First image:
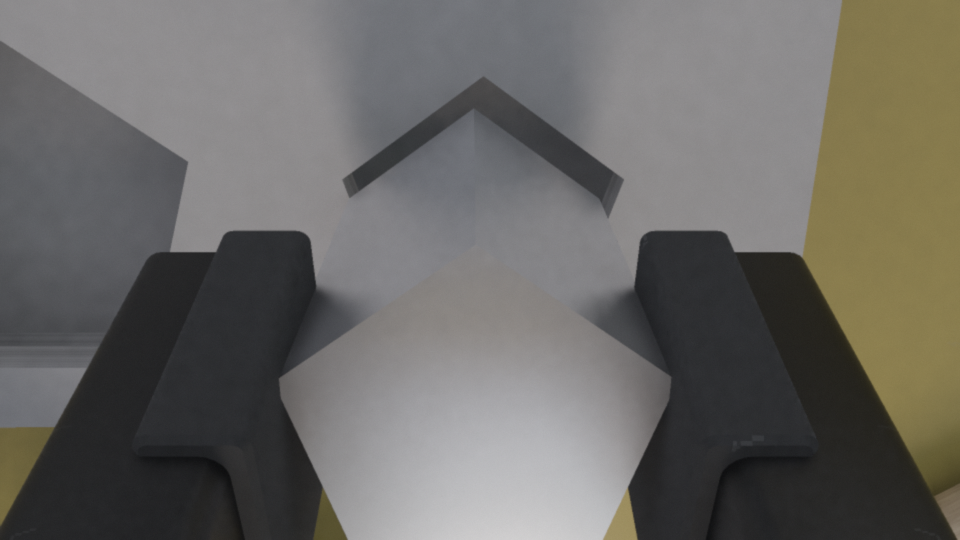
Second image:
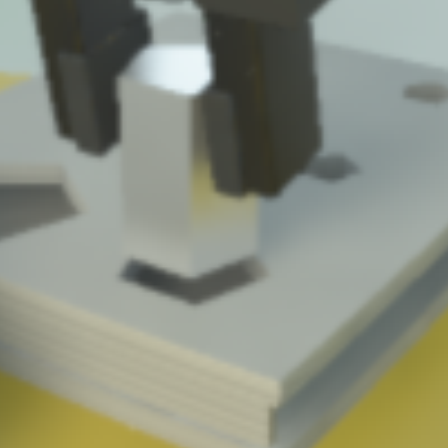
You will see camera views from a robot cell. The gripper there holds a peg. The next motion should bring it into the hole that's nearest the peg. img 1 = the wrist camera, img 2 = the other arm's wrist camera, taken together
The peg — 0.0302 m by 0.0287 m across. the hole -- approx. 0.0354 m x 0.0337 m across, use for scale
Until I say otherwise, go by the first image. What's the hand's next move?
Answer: It's lined up and straight, so slide it straight in.
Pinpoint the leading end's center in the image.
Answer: (473, 237)
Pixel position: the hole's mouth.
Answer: (483, 222)
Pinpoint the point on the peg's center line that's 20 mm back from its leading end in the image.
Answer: (474, 306)
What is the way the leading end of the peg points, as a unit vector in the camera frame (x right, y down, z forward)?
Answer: [0.00, -0.39, 0.92]
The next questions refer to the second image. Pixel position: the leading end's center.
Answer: (189, 244)
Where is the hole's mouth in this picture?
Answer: (193, 264)
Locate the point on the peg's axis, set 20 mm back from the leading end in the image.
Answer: (189, 166)
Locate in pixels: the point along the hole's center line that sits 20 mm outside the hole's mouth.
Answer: (193, 187)
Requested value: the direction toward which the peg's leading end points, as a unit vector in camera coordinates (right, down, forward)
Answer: [-0.01, 0.95, 0.31]
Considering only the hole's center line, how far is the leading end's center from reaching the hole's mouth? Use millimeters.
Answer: 5.2 mm
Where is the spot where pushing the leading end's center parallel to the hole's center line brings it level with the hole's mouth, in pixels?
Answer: (189, 263)
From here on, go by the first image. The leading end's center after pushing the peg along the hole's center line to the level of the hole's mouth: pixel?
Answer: (473, 222)
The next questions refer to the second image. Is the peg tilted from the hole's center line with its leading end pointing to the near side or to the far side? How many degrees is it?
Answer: 0°
